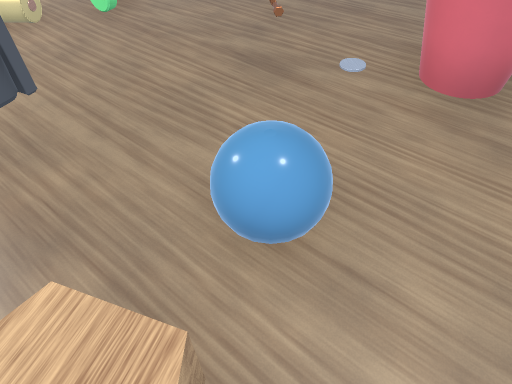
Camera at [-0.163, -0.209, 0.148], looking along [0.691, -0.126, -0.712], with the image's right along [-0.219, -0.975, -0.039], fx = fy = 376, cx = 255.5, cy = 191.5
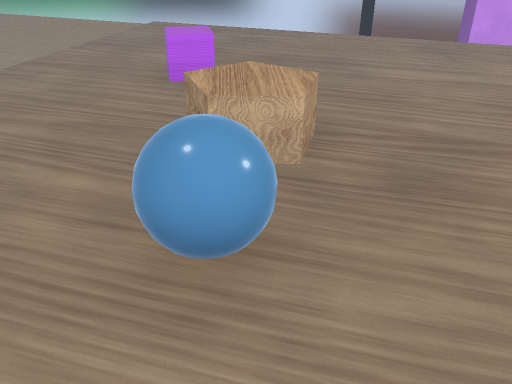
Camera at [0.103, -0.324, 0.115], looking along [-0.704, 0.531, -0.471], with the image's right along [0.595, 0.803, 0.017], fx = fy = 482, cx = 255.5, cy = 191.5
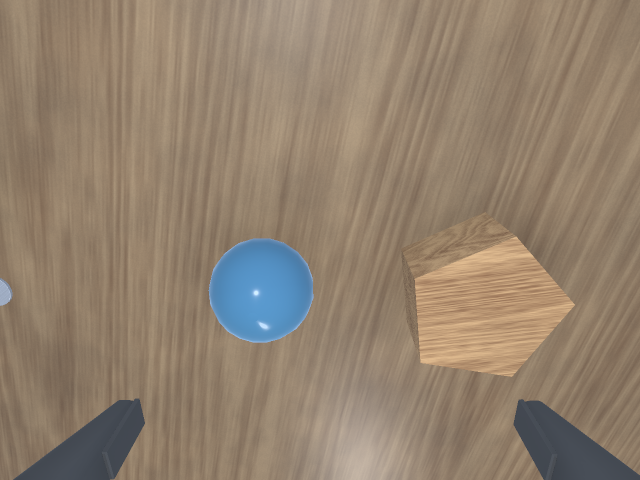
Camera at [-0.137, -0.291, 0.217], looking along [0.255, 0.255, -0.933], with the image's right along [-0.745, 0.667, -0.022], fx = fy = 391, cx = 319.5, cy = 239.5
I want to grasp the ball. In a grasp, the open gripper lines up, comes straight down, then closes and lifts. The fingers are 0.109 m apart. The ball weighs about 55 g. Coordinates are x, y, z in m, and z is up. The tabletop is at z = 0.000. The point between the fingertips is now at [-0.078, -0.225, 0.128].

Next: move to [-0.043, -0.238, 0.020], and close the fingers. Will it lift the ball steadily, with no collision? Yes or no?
Yes

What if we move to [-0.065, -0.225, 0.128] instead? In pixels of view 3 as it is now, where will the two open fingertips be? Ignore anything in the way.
[116, 432] and [477, 433]

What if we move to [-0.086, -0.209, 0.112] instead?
[217, 389] and [542, 389]

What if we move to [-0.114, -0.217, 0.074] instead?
[273, 275] and [544, 273]

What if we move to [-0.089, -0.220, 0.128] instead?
[180, 403] and [558, 403]

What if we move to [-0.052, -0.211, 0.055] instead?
[197, 342] and [418, 341]

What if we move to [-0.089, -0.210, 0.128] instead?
[204, 422] and [575, 423]
